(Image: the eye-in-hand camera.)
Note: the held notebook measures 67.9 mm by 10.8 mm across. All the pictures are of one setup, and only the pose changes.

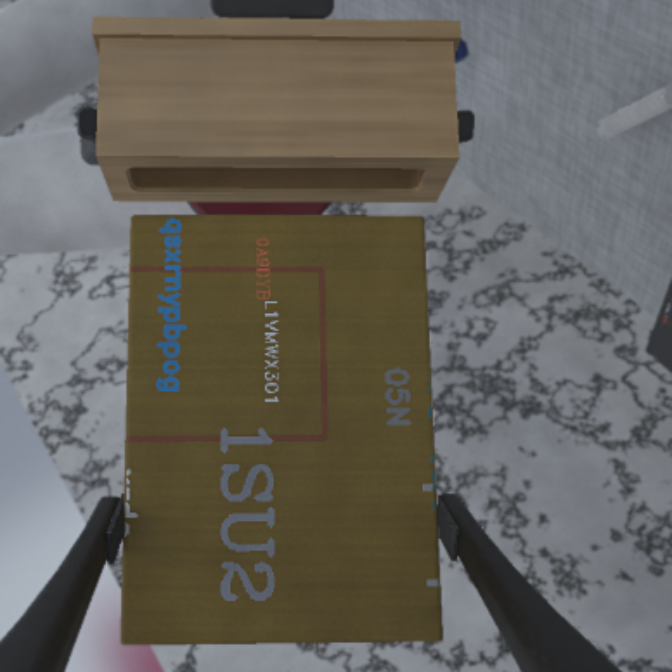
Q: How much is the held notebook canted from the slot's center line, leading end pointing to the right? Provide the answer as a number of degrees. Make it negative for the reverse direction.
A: 0
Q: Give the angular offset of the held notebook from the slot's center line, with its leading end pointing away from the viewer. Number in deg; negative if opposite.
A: 0
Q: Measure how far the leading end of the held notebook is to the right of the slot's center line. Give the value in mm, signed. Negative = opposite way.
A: 0.0
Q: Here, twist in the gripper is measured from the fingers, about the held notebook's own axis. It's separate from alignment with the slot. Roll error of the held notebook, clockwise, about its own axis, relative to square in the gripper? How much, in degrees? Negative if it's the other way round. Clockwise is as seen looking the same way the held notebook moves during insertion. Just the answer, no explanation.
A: 0
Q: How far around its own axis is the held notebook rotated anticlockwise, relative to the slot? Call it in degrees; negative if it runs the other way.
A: 0
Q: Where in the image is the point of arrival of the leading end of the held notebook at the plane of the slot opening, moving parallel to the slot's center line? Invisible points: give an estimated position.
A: (277, 180)

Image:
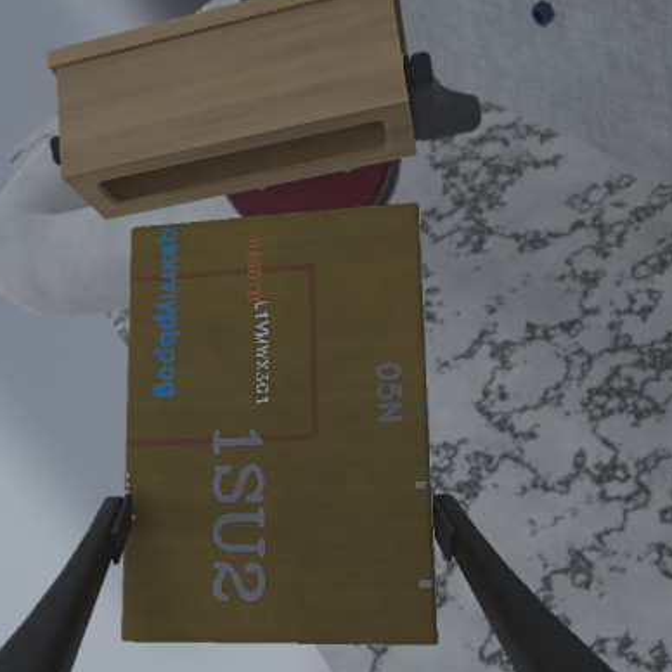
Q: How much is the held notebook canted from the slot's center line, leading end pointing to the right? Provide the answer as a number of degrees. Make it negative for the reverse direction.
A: 5
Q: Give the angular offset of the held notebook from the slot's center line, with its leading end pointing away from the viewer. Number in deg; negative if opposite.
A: -3
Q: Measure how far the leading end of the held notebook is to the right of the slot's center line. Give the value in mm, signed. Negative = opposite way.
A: 6.1
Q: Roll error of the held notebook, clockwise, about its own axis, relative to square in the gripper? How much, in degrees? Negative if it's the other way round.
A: -13
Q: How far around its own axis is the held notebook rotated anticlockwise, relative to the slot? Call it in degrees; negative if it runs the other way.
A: -2
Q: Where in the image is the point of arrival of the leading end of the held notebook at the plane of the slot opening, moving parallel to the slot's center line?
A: (267, 166)

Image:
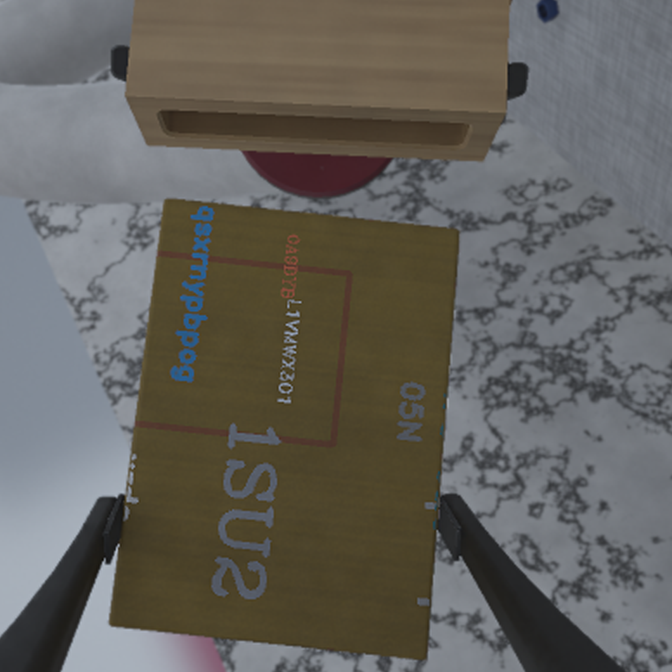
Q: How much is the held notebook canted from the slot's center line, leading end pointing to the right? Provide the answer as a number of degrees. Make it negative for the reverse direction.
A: 2
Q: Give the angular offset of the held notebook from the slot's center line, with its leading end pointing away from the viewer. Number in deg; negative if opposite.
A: 0
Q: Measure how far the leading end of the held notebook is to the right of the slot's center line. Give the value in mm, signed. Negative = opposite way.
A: 0.9
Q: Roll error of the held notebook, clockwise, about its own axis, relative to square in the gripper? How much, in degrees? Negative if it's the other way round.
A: -1
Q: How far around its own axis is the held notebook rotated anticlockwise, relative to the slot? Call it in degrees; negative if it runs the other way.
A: -3
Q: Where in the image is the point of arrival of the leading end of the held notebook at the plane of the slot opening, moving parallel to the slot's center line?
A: (316, 143)

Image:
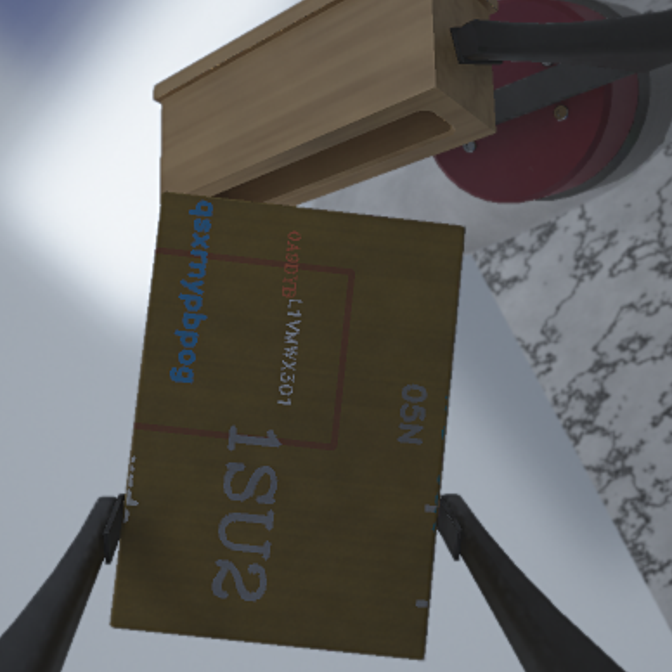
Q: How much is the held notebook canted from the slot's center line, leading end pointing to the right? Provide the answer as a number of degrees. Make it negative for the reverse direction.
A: 7
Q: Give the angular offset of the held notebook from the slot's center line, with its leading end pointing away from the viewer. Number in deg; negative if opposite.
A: -6
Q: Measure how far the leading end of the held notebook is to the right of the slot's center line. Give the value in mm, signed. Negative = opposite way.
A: -0.1
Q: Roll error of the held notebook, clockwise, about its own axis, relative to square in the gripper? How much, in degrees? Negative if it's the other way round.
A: 0
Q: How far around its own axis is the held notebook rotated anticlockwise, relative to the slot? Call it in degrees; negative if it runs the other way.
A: -43
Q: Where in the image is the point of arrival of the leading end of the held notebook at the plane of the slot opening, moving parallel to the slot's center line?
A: (311, 162)

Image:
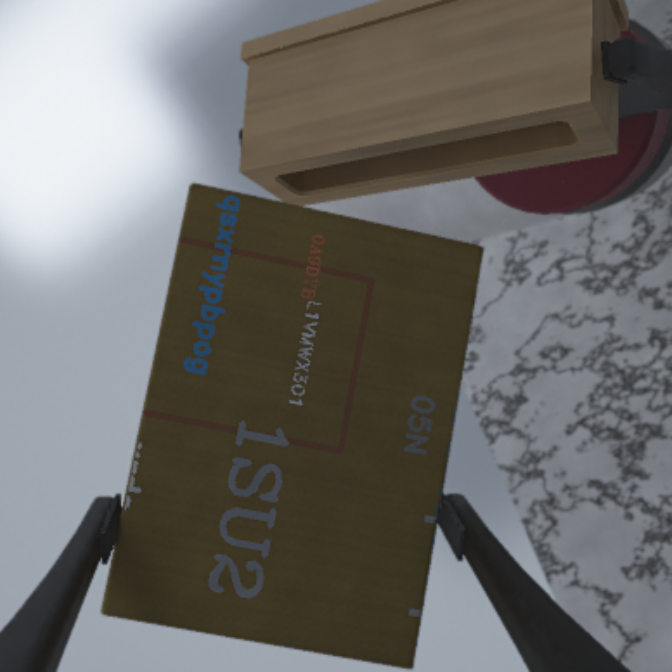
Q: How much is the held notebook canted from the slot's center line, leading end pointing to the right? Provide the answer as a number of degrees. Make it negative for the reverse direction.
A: 7
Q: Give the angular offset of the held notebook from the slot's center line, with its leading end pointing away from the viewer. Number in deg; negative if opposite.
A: -2
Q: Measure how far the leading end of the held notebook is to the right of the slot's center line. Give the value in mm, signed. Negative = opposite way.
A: -17.4
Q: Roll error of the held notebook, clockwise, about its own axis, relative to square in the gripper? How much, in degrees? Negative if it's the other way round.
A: 4
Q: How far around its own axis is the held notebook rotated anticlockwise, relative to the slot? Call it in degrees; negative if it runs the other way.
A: -39
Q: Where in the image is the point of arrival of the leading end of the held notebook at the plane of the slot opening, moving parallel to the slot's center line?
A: (339, 165)
